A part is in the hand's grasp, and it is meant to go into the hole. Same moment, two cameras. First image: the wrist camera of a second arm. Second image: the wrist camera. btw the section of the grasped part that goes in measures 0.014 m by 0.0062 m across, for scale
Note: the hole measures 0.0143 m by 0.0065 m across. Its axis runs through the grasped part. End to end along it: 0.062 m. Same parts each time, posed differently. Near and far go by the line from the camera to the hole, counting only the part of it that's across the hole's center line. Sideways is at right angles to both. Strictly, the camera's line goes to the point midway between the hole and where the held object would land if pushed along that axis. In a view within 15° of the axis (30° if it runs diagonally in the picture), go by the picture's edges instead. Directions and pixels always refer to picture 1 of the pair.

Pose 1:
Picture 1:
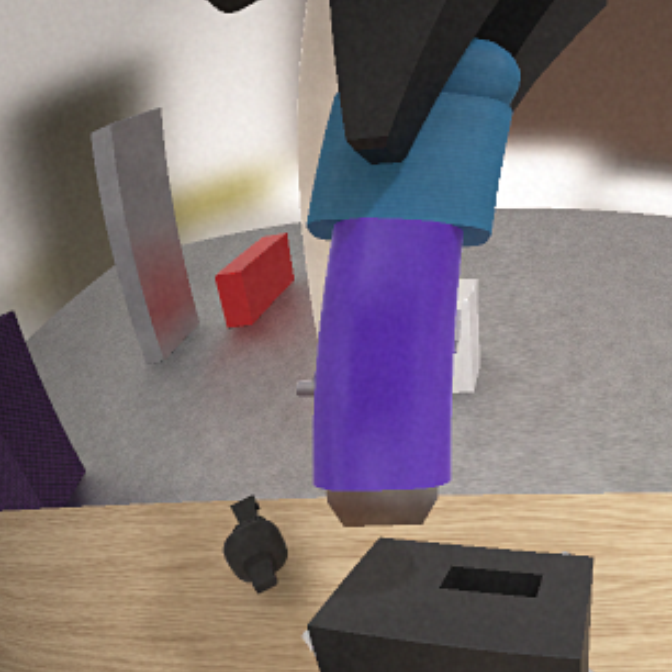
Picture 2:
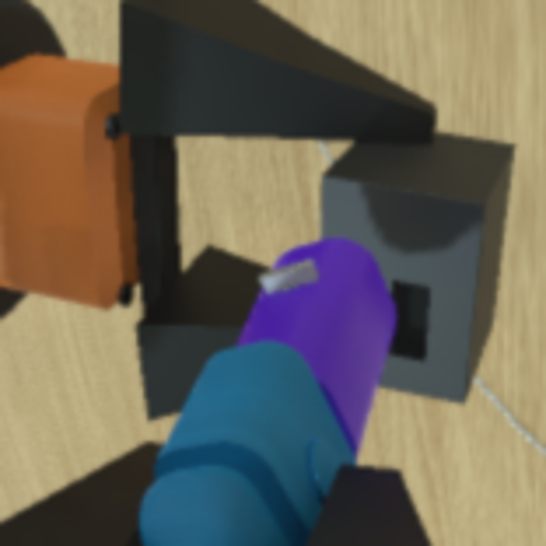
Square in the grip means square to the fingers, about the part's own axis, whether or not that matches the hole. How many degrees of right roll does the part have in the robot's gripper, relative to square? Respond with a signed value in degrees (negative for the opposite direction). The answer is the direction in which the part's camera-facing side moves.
21
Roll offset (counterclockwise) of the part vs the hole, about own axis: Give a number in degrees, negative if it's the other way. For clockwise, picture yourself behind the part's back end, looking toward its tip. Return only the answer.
23
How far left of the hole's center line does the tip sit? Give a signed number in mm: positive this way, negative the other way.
14
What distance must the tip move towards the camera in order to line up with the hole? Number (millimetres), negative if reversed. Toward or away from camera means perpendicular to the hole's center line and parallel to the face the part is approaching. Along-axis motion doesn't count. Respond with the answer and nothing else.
-3
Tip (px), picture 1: (383, 520)
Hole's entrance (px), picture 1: (491, 581)
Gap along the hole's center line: 12 mm

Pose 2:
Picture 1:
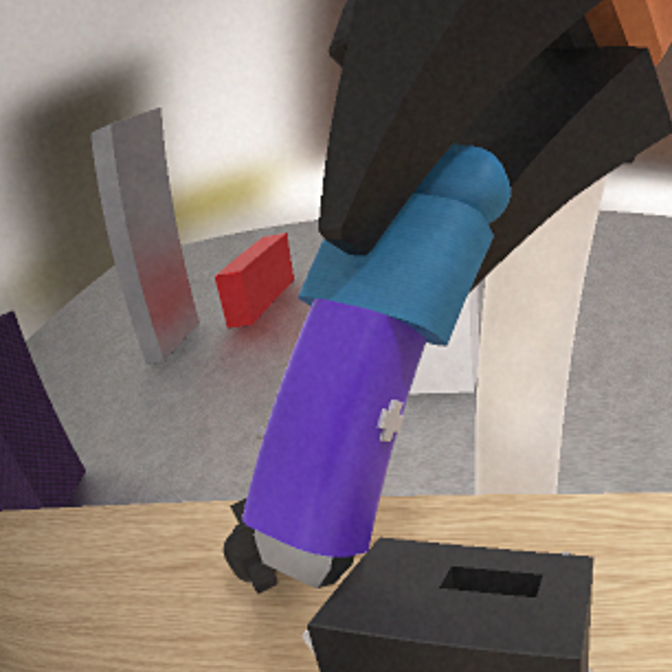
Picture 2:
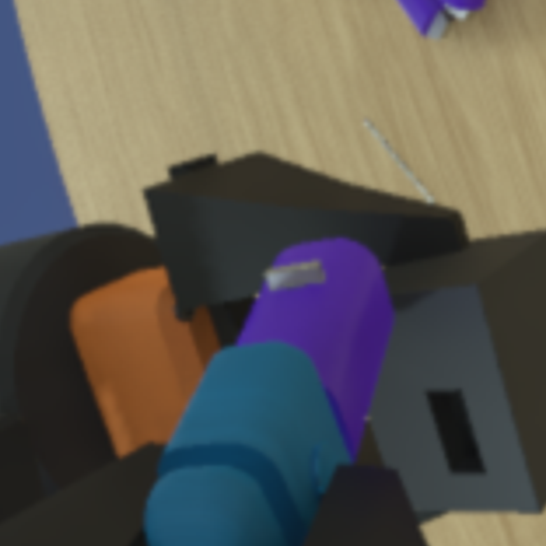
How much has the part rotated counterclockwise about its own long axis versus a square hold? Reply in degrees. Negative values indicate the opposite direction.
15
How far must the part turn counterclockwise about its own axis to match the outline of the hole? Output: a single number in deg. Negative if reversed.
6
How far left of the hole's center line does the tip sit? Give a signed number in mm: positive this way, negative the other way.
28
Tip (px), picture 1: (297, 573)
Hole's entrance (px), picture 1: (491, 581)
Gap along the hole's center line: 4 mm

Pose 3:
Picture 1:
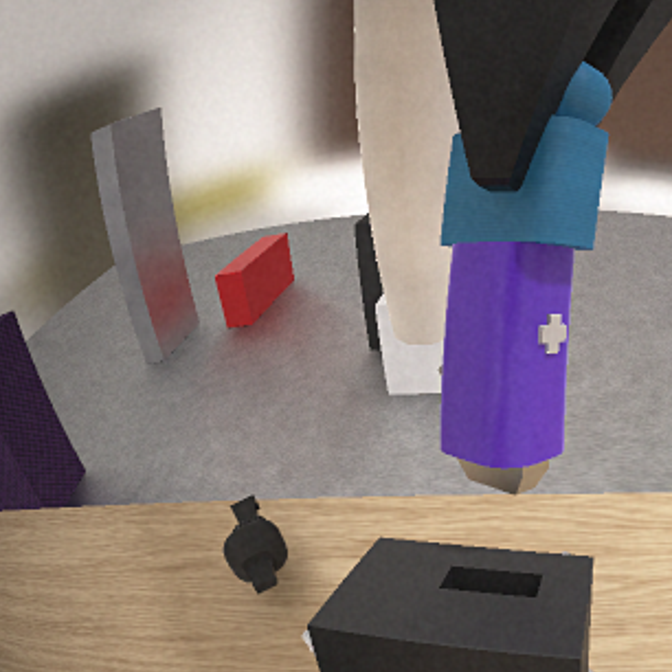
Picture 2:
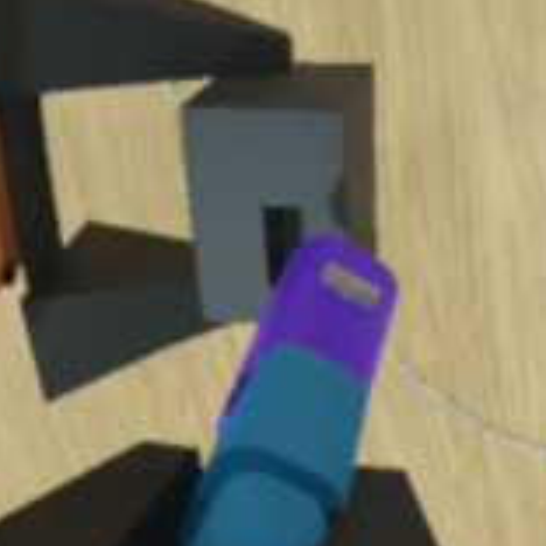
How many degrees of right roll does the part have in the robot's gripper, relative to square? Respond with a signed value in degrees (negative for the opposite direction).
-28
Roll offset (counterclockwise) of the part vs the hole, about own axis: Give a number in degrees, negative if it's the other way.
-30
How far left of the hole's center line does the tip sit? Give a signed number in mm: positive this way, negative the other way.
-2
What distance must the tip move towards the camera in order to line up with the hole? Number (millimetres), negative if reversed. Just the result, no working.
11
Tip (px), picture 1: (501, 483)
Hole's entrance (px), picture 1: (491, 581)
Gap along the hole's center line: 11 mm
